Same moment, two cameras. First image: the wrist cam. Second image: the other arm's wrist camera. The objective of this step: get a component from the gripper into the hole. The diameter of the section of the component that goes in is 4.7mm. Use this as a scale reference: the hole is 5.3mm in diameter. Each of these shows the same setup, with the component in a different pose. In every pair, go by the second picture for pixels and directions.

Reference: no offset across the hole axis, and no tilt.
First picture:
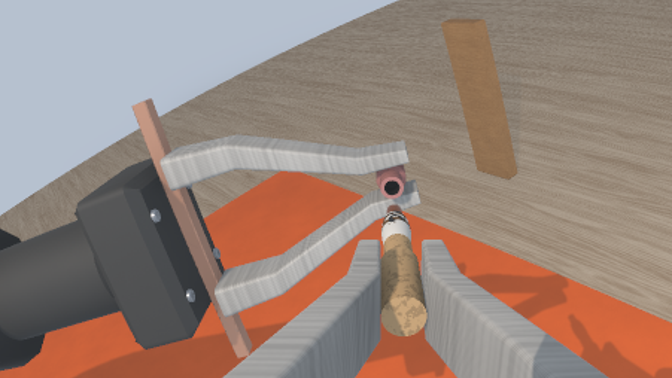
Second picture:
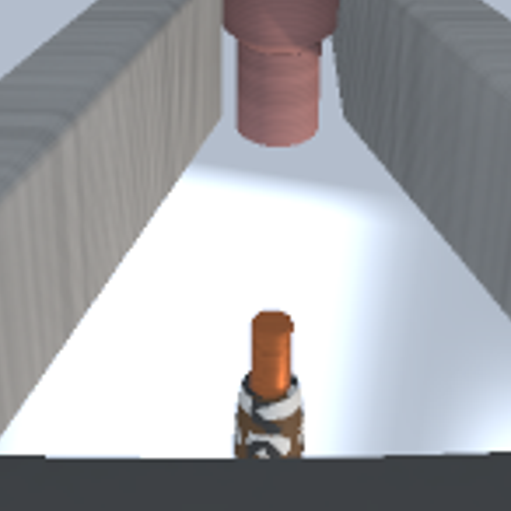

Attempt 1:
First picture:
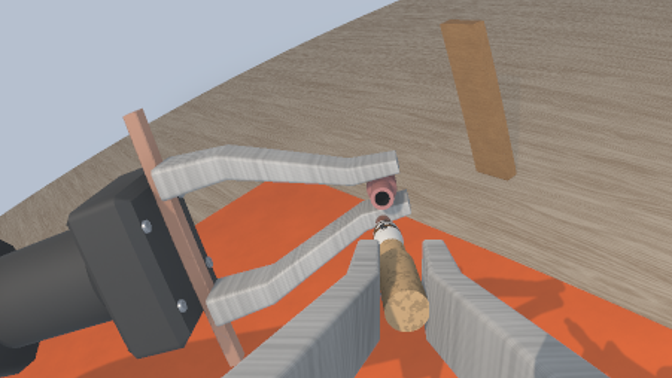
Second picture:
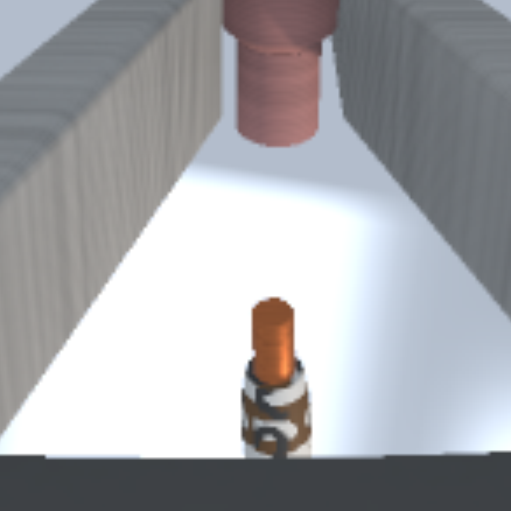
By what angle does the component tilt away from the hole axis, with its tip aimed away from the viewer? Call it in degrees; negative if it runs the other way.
-4.6
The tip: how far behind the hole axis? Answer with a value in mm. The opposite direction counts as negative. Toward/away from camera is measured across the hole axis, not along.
0
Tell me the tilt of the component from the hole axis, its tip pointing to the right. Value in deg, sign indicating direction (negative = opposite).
-2.6

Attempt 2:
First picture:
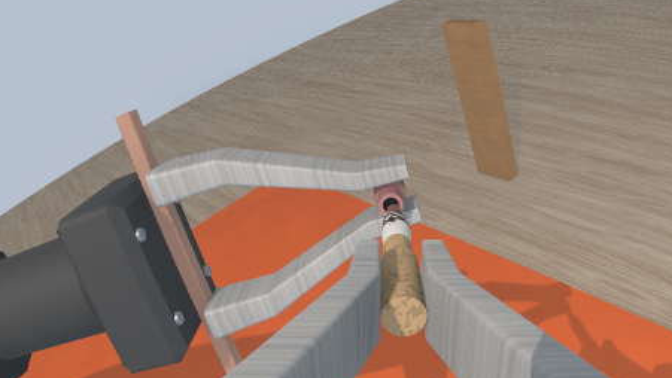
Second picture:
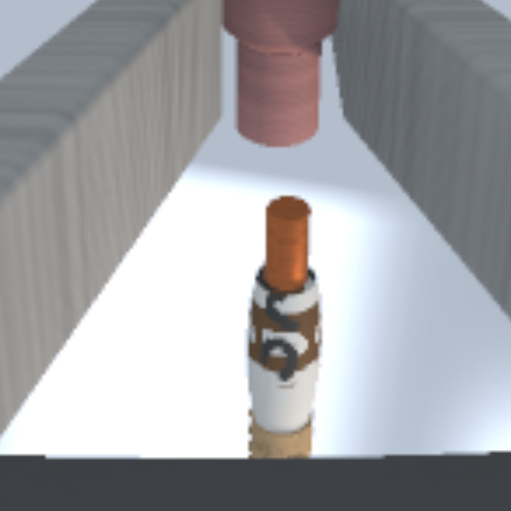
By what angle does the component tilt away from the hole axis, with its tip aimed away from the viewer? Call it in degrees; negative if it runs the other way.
0.0
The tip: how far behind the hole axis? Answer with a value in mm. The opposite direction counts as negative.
1
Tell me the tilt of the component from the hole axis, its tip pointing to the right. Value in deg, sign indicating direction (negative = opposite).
0.0

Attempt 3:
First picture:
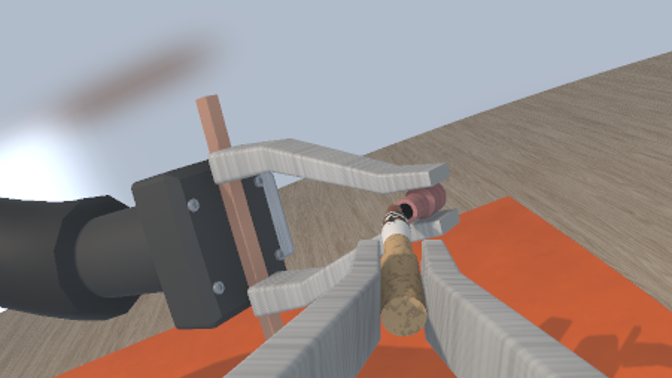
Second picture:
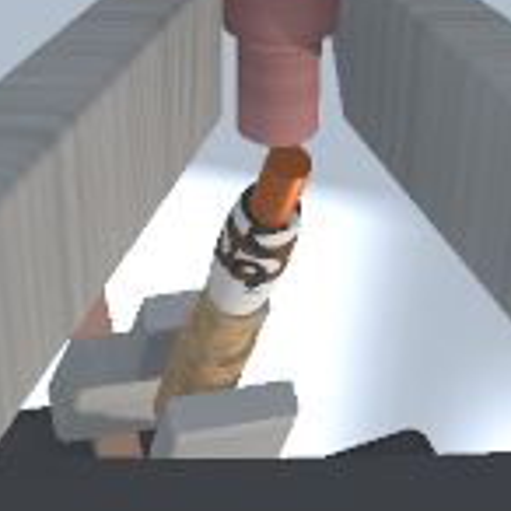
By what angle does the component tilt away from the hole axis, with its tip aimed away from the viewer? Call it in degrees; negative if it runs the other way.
-24.9
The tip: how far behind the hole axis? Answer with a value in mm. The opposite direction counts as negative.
-2
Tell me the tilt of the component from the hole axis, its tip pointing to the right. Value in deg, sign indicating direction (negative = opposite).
10.9

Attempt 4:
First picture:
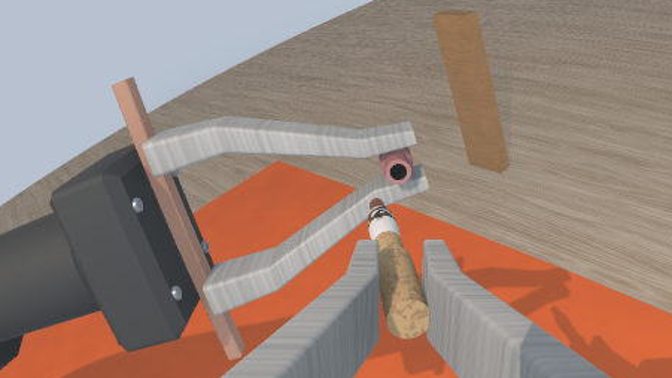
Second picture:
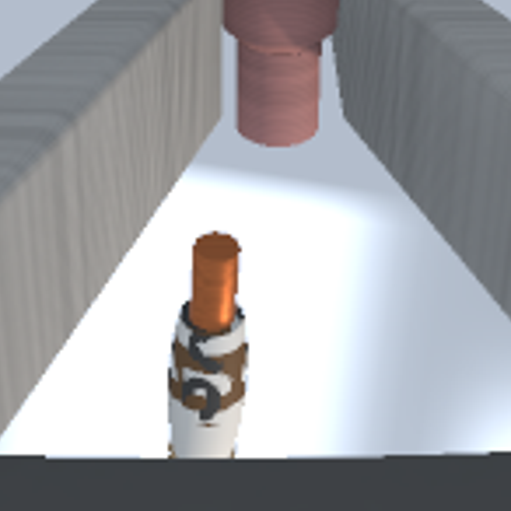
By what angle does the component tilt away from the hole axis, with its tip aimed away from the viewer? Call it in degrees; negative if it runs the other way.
-3.7
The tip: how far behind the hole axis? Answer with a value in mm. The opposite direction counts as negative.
-9
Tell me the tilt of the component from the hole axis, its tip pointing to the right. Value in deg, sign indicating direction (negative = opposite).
3.2
